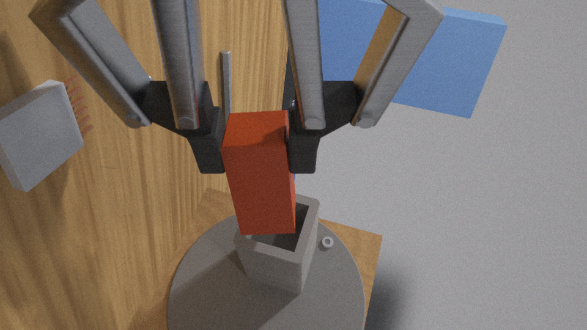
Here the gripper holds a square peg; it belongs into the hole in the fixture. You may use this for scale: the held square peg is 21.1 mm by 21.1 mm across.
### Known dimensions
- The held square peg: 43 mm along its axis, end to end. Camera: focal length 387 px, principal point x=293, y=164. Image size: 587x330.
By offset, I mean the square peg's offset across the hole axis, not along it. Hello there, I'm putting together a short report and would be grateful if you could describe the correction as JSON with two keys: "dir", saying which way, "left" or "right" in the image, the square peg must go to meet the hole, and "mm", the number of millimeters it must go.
{"dir": "right", "mm": 2.9}
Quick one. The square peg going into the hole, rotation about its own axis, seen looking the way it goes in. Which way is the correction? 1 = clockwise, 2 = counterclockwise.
1
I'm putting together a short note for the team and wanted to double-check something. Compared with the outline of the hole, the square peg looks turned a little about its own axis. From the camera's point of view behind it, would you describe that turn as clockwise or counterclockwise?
Counterclockwise
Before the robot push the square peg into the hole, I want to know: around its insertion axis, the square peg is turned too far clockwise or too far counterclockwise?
Too far counterclockwise
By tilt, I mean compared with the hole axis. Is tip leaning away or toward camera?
toward
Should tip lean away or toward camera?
away
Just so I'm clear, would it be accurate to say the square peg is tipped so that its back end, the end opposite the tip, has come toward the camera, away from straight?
No
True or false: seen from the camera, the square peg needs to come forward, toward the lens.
False
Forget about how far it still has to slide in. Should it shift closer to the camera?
No
